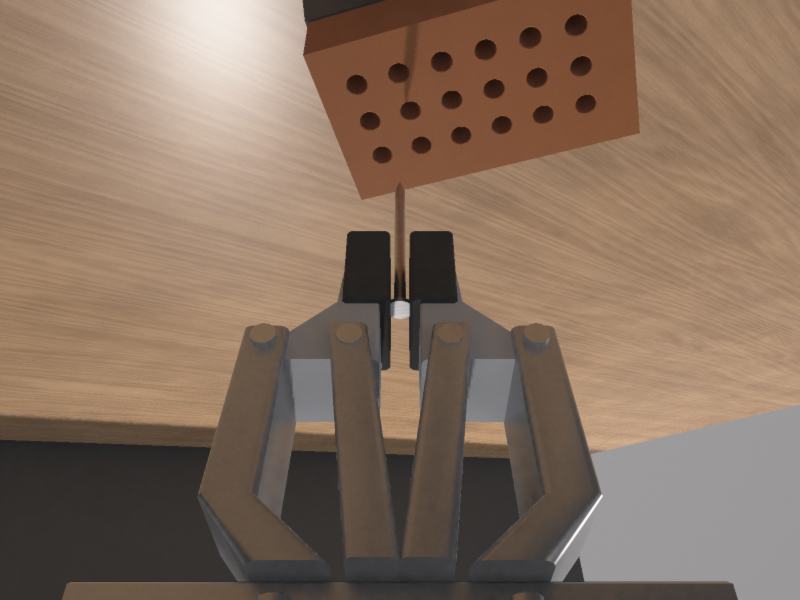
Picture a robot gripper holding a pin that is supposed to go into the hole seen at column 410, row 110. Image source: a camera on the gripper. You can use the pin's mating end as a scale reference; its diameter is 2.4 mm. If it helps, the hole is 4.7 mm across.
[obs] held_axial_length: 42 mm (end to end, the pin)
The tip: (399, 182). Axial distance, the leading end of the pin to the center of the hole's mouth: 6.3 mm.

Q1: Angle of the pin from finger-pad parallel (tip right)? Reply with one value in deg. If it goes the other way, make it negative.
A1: 0.0
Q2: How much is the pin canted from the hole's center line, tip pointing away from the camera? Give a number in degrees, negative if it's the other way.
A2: -1.0
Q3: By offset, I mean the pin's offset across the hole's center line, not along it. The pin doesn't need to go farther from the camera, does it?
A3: No, it doesn't.
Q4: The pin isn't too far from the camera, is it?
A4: Yes, it is.
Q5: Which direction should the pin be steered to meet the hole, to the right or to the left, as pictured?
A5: It should be steered to the right.
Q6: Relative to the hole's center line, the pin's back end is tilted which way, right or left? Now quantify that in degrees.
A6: Left, 1.0°
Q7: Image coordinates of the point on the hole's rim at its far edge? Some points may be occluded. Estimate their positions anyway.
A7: (410, 119)
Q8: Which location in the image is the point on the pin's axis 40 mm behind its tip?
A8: (399, 304)
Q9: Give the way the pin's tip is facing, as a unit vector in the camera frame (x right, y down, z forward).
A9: [0.00, -0.72, 0.69]
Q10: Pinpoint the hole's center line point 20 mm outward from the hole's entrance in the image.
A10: (412, 161)
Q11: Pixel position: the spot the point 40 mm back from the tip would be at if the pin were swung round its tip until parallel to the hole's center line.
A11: (403, 301)
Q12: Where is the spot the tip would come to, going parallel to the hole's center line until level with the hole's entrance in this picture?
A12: (399, 166)
